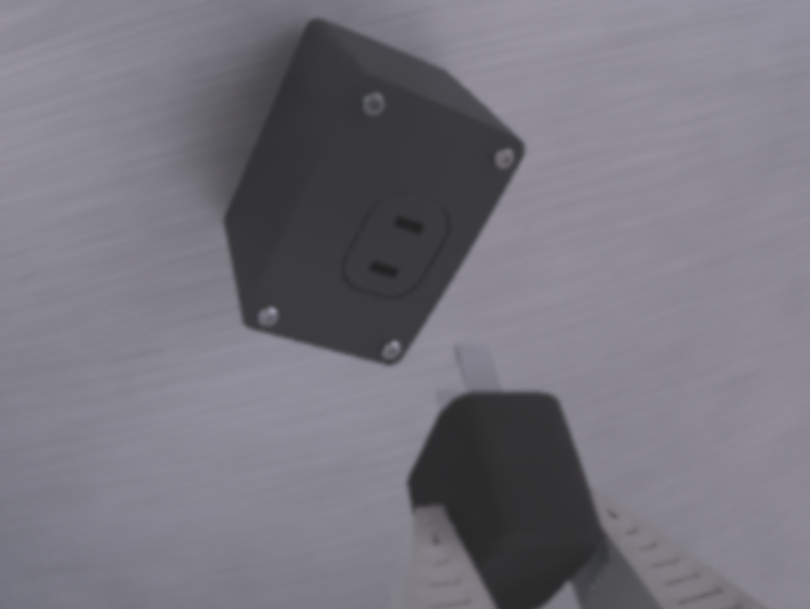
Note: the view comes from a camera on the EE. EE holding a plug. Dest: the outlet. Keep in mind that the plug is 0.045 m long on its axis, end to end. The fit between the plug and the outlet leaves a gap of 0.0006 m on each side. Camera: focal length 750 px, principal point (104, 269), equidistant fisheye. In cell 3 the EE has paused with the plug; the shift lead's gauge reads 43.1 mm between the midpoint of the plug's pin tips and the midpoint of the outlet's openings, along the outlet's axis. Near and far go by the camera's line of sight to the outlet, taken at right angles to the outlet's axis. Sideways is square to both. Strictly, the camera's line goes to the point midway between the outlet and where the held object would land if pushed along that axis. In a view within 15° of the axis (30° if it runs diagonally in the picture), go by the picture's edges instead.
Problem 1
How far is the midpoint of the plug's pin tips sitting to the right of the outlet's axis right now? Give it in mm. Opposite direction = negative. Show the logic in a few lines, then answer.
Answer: Tip at (460, 369), outlet at (396, 247)
Gap along the axis ≈ 43.1 mm
Pushed straight in, it lands at (398, 248)
Its miss has a component of 1.4 px to the right
Scale that way ≈ 4.25 px/mm
Offset = 1.4 / 4.25 = 0.3 mm
Answer: 0.3
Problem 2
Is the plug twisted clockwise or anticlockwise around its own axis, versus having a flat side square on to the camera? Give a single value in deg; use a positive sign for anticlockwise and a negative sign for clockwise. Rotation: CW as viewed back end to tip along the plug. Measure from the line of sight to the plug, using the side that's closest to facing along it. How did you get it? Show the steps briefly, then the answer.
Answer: Across its tip, its midline runs from (444, 369) to (475, 369)
Square to the camera, that would run from (444, 374) to (475, 364)
So it's rolled about 29° clockwise
Answer: -29
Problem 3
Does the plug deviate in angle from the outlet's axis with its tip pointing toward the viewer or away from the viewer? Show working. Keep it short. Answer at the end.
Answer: Tip at (460, 369)
30 mm back along its center line: (497, 507)
If it were straight, that would be at (515, 490)
The difference has a component of 8.3 px away from the viewer
At about 3.27 px/mm, that's 8.3 / 3.27 = 2.5 mm
Its back end leans asin(2.5 / 30) = 5° that way, so its tip points toward the viewer
Answer: Toward
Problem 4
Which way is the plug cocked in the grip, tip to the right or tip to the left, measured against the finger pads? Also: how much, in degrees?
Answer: 5° right
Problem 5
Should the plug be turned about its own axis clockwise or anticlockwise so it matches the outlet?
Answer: Clockwise
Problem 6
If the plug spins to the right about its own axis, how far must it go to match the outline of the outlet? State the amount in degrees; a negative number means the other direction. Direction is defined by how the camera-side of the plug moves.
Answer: 18
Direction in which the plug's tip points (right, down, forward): [0.09, -0.66, 0.75]
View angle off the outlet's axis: 36°
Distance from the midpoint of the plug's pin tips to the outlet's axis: 0.5 mm
